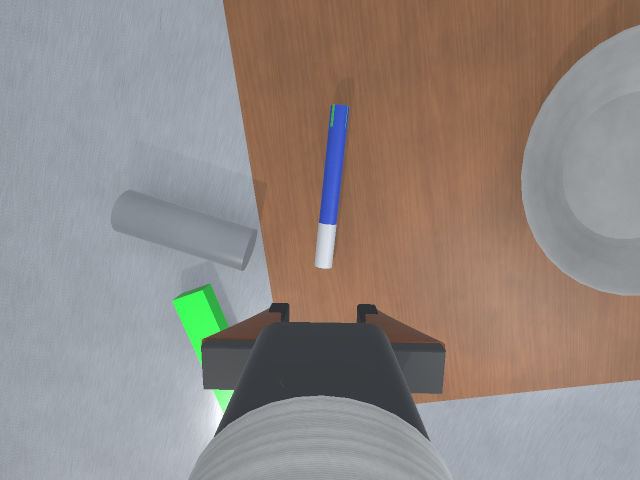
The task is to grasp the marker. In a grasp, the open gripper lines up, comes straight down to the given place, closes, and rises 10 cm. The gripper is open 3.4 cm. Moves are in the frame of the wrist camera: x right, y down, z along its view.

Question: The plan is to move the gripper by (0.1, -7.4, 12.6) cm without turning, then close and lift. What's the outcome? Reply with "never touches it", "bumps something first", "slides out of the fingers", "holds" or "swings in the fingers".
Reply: holds
